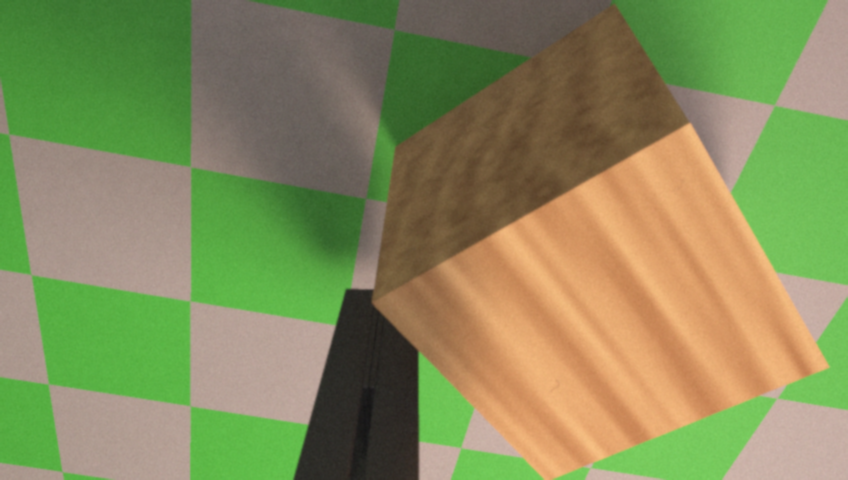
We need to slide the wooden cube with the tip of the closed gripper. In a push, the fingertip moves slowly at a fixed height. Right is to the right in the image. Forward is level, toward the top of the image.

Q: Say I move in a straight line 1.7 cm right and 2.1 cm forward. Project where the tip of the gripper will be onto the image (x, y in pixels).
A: (485, 239)

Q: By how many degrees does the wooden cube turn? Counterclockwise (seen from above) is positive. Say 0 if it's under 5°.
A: -24

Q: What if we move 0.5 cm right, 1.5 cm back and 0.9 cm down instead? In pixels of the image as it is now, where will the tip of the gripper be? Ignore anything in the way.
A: (415, 362)

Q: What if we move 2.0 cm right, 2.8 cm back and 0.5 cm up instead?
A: (489, 462)
